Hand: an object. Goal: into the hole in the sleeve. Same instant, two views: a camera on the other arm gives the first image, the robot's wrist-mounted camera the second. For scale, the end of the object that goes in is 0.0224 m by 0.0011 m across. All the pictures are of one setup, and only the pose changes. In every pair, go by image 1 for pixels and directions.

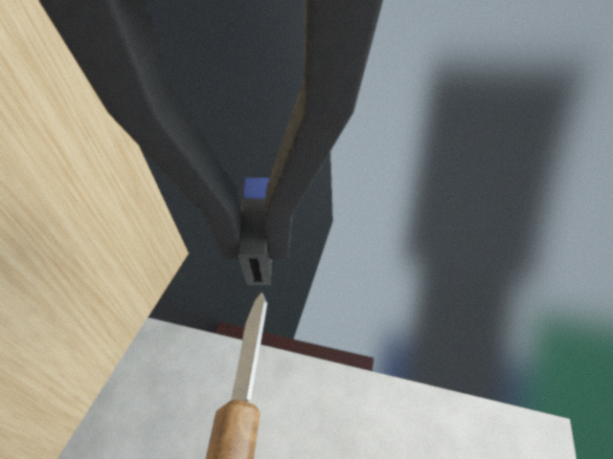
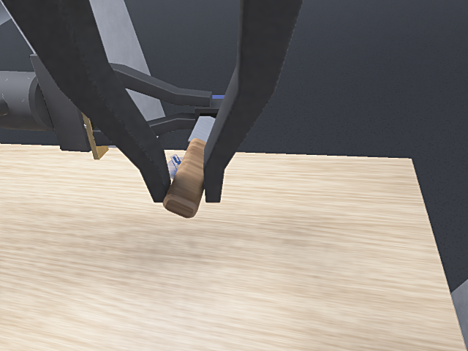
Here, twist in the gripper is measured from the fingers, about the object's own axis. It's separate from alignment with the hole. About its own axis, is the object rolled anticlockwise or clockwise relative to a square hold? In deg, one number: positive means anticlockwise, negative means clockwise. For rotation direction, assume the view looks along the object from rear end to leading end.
-24
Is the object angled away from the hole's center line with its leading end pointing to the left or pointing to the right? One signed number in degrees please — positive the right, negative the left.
7
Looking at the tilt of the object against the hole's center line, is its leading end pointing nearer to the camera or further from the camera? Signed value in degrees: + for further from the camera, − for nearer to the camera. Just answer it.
9
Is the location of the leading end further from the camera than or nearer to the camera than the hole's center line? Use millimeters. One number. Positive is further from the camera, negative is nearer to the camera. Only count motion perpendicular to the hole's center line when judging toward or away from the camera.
0
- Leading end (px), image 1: [258, 296]
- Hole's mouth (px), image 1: [255, 271]
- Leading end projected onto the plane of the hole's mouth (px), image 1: [260, 271]
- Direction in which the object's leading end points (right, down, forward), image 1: [0.10, -0.78, 0.62]

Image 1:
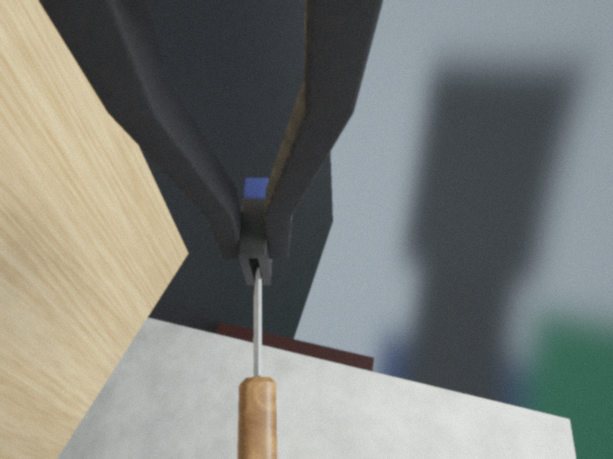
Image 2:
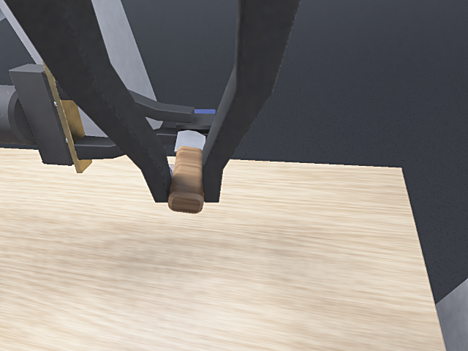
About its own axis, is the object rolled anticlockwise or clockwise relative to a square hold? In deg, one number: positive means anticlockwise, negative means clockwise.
-11
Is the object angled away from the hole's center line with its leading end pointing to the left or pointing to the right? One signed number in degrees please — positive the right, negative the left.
-3
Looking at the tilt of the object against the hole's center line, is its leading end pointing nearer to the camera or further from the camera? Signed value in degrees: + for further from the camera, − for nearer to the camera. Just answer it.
-2
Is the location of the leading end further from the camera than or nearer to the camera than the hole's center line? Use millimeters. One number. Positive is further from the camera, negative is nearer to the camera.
-3
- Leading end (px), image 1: [257, 270]
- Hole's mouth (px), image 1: [255, 271]
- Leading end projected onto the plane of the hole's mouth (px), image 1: [257, 268]
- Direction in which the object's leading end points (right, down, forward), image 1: [-0.04, -0.90, 0.44]

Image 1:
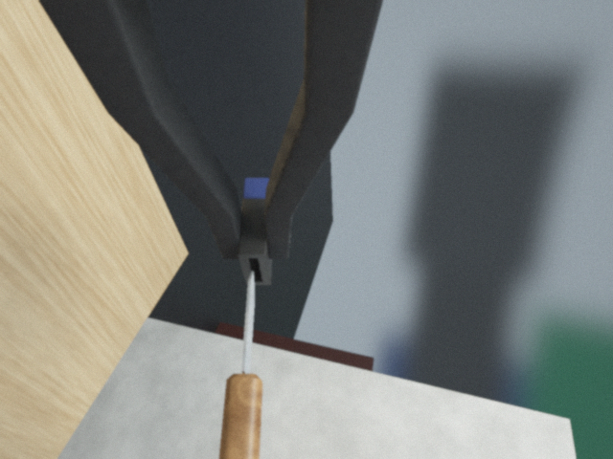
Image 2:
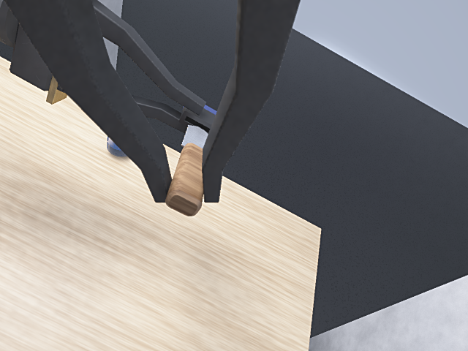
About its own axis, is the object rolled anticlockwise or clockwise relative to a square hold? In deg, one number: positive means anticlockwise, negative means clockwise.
-32
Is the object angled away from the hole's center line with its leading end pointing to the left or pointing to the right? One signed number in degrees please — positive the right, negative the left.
0
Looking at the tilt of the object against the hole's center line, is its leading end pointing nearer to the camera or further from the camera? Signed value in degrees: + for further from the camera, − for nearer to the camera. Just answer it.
2
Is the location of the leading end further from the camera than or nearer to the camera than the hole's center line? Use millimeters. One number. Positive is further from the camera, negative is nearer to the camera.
3
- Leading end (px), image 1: [252, 274]
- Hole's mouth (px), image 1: [255, 271]
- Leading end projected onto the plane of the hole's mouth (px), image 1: [252, 273]
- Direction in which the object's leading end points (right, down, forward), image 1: [0.00, -0.85, 0.52]

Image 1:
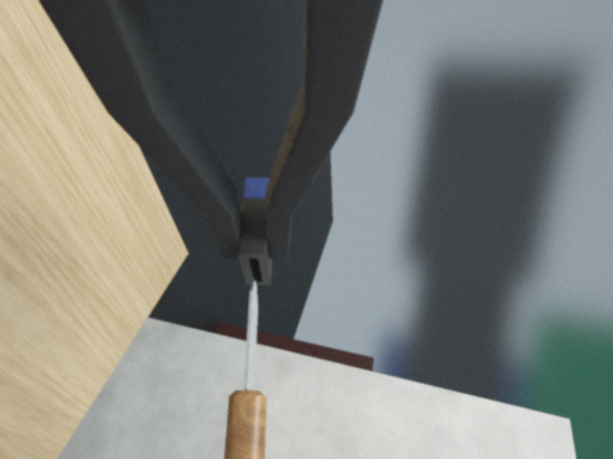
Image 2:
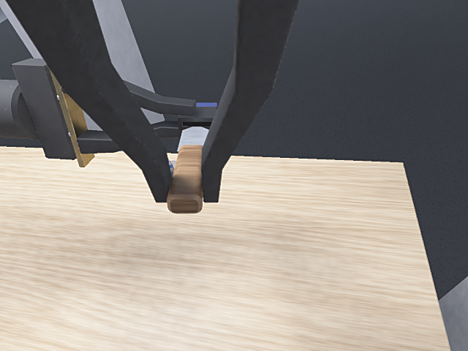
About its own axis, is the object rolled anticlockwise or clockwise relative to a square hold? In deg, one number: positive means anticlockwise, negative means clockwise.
0
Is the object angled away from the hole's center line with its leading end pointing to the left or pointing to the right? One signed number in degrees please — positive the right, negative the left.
0
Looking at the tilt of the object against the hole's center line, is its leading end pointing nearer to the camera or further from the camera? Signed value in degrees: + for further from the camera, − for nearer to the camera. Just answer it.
0
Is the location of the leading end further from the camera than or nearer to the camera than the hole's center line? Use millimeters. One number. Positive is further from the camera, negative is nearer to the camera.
0
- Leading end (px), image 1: [255, 283]
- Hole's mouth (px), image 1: [255, 271]
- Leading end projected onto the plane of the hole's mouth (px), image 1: [255, 271]
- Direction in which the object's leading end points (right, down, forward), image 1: [0.00, -0.87, 0.49]
